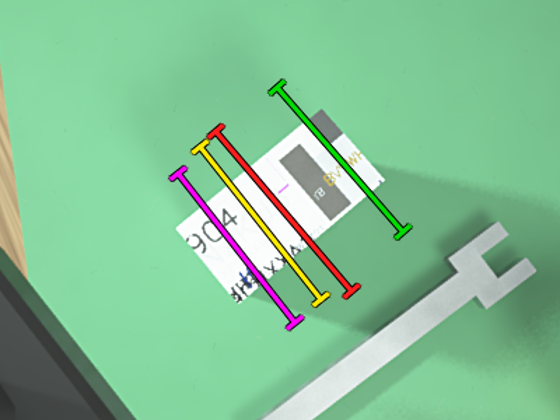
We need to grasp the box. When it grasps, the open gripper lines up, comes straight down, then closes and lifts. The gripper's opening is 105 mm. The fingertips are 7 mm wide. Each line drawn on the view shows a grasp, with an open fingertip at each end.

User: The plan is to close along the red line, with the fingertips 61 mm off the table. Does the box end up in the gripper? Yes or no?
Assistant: Yes
